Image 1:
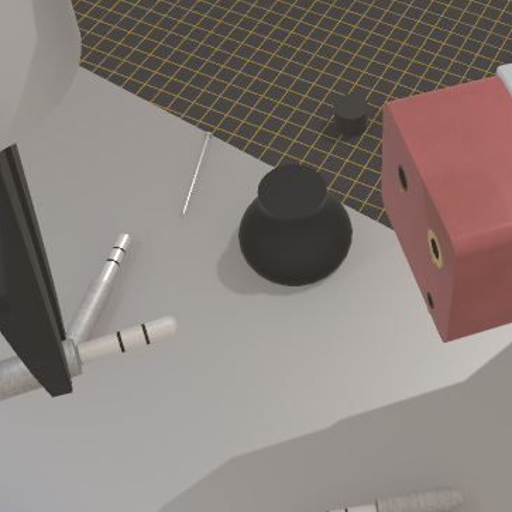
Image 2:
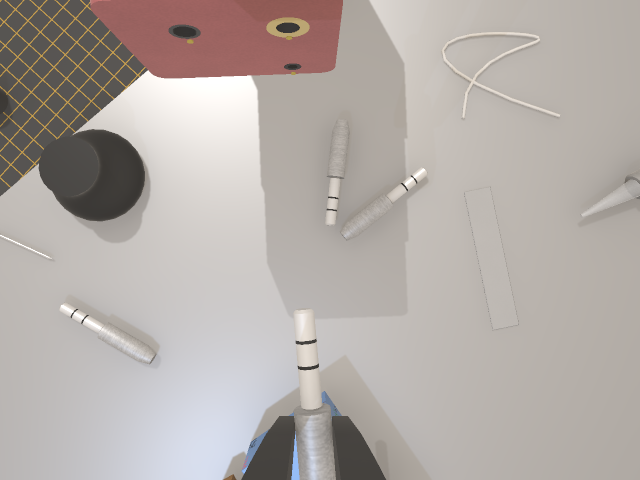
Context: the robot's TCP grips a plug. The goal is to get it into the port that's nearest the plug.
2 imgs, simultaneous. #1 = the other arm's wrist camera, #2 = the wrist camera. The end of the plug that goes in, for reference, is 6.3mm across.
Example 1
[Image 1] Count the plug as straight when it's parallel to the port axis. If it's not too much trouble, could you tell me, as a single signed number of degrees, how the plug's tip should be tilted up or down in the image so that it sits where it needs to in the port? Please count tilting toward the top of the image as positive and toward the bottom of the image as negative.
-2°

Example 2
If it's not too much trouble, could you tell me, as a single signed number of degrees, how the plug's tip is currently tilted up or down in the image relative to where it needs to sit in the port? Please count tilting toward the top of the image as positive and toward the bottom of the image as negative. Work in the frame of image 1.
+2°

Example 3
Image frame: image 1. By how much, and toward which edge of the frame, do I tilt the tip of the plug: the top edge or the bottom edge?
2° toward the bottom edge

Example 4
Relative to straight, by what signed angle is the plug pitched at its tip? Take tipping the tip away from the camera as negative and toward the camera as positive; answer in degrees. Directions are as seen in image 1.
-2°

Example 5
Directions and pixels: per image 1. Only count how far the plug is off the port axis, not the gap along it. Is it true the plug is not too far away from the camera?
Yes

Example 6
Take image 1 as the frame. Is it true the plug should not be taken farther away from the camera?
No

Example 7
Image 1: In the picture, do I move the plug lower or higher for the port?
Move it higher in the picture.

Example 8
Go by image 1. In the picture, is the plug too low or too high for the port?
It's too low in the picture.
